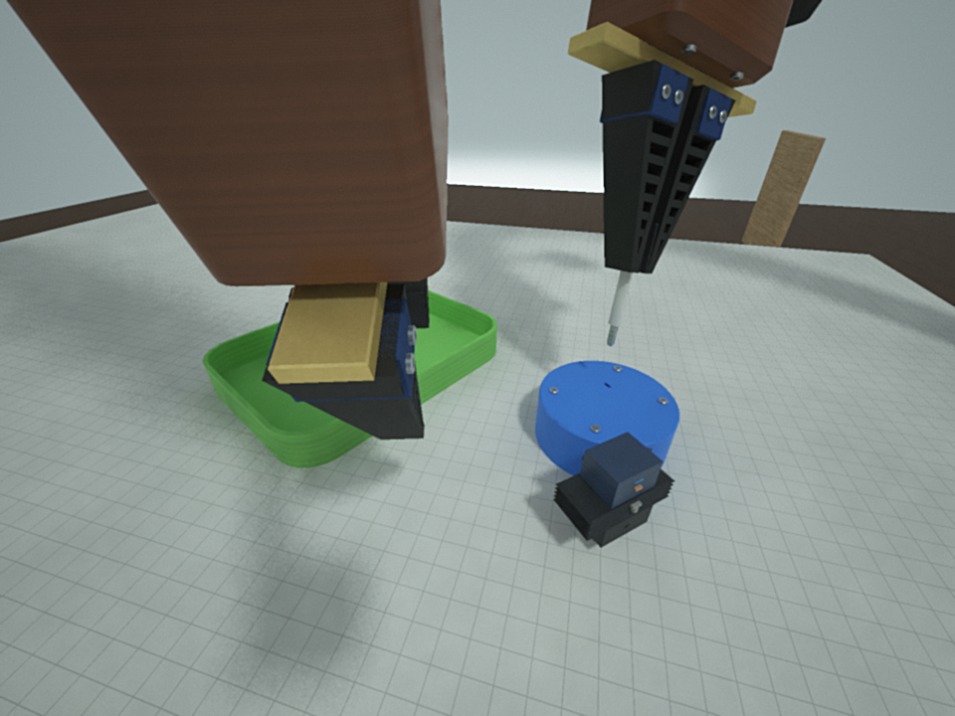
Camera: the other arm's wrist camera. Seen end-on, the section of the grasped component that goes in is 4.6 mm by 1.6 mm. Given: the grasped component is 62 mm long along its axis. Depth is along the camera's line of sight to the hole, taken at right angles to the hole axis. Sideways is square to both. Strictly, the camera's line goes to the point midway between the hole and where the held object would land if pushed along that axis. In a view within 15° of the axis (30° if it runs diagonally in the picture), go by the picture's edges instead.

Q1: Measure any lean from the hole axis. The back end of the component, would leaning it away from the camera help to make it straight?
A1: No
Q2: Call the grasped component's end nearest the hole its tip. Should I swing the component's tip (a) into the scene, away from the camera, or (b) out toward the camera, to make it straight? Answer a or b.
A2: a
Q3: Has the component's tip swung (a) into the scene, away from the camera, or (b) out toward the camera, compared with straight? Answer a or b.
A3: b
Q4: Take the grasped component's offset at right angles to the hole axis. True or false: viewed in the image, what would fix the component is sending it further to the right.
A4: True
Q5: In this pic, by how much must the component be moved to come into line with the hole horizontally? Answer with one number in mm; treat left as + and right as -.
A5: -3.3 mm
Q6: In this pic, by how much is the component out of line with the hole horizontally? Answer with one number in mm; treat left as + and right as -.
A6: +3.3 mm
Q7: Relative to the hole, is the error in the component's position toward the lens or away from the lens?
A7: Away from the lens
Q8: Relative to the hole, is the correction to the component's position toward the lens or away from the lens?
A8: Toward the lens
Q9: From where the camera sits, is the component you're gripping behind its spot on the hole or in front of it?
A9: Behind
